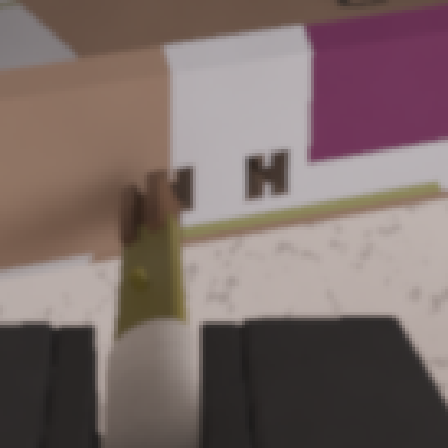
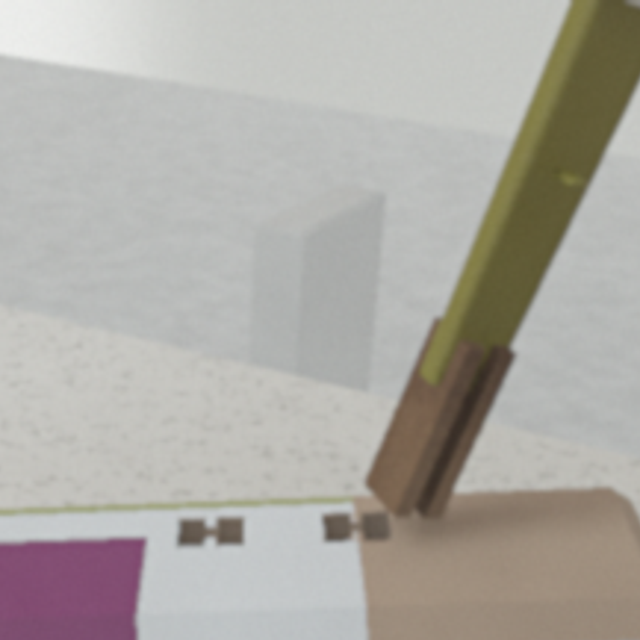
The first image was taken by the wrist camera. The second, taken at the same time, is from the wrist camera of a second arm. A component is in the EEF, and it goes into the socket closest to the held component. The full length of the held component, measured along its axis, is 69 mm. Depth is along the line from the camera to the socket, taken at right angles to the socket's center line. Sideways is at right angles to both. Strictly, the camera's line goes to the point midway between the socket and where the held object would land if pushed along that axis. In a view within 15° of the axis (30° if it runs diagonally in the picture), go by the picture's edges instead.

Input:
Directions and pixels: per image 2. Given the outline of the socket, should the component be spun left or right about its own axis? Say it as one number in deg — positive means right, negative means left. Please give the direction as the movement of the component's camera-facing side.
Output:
-29
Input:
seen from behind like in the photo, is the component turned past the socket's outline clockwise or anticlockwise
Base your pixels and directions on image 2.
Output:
anticlockwise
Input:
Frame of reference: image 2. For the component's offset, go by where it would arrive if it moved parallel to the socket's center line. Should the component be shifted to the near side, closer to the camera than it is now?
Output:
No
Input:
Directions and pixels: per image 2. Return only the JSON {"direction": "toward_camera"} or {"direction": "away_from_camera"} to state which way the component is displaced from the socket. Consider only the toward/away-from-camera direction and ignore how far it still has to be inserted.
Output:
{"direction": "toward_camera"}
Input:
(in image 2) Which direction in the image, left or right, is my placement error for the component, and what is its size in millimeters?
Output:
Right, 2.7 mm
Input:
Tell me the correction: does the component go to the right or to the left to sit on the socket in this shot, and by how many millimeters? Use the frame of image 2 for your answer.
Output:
To the left, 2.7 millimeters
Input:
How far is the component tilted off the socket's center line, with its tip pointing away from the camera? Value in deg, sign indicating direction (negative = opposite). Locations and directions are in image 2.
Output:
1
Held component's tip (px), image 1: [150, 196]
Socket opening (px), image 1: [171, 192]
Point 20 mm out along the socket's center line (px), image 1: [269, 287]
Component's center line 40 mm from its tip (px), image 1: [150, 419]
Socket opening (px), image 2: [357, 526]
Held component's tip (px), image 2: [401, 502]
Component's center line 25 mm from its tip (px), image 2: [582, 97]
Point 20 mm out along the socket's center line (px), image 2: [355, 195]
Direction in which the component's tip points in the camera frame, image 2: [-0.33, 0.78, 0.53]
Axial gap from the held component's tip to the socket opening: 1.9 mm
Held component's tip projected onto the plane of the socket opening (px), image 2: [401, 530]
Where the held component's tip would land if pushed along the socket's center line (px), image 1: [142, 188]
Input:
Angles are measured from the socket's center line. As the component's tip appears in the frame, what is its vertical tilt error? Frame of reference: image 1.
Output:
Tip tilted up
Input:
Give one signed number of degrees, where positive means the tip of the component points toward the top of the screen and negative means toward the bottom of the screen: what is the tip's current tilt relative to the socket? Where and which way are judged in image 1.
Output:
15
